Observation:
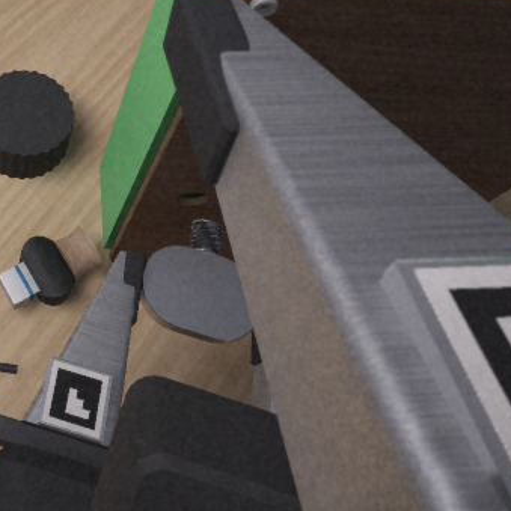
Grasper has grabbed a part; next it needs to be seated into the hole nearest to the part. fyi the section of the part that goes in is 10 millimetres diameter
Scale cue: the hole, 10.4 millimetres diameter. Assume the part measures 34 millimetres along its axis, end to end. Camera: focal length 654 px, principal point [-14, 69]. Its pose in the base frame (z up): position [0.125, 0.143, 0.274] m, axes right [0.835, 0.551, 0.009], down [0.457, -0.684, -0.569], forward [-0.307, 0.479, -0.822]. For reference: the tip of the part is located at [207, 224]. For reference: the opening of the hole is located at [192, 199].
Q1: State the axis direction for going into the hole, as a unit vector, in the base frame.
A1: [-0.50, 0.86, 0.00]
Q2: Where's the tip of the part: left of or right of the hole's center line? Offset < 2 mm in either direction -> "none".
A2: Right
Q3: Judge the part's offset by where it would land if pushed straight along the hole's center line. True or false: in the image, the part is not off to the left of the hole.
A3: True
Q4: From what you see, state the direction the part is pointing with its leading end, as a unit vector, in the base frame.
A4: [-0.28, 0.96, 0.08]
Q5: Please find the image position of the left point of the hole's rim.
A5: [176, 200]
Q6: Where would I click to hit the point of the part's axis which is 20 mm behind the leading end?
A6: [199, 286]
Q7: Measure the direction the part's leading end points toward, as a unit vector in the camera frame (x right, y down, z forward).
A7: [0.29, -0.83, 0.48]
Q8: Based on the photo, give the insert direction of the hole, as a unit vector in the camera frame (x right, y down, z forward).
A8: [0.05, -0.82, 0.57]
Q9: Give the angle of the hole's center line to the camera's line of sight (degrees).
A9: 67
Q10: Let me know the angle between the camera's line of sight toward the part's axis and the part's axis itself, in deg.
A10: 69
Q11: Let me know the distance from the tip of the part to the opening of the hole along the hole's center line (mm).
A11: 10
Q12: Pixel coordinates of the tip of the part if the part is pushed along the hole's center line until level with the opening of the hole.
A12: [203, 195]
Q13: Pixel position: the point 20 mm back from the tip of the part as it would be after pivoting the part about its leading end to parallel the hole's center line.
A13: [216, 288]
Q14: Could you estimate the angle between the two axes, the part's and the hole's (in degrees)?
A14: 15
